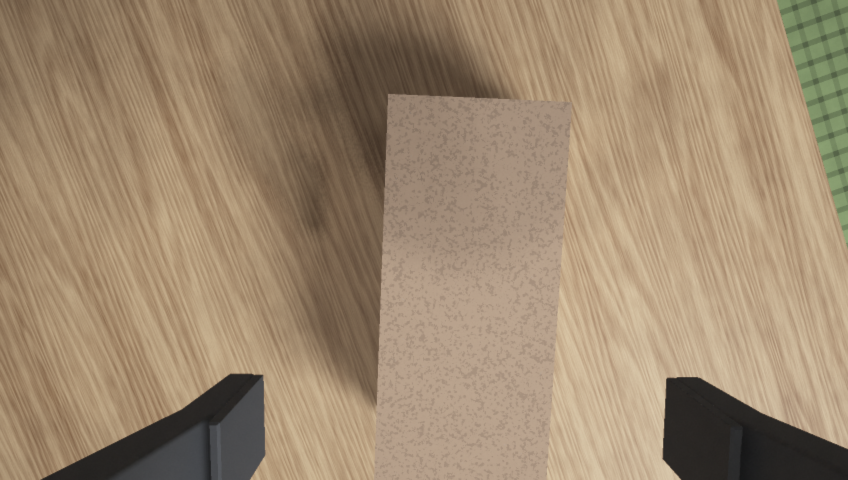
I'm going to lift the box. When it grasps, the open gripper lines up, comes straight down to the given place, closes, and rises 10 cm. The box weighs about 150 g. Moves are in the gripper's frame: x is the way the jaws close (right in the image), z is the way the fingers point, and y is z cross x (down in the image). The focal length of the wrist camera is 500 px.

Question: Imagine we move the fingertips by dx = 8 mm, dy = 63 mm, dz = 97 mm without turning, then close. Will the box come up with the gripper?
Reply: Yes.

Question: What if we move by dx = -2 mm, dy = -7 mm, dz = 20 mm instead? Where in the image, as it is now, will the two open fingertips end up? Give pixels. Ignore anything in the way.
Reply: [281, 361] and [626, 364]

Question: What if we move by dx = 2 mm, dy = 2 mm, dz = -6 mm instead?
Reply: [264, 436] and [682, 440]

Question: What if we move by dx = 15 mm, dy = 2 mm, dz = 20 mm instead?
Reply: [339, 391] and [684, 394]

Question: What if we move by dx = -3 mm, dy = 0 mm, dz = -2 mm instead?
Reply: [249, 418] and [654, 422]

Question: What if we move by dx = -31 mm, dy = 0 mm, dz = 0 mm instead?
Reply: [144, 413] and [542, 417]

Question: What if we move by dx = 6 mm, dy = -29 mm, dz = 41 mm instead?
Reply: [319, 275] and [626, 277]

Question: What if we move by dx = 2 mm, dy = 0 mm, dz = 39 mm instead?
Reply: [309, 363] and [614, 366]

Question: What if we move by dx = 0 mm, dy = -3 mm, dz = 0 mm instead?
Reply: [264, 403] and [663, 406]
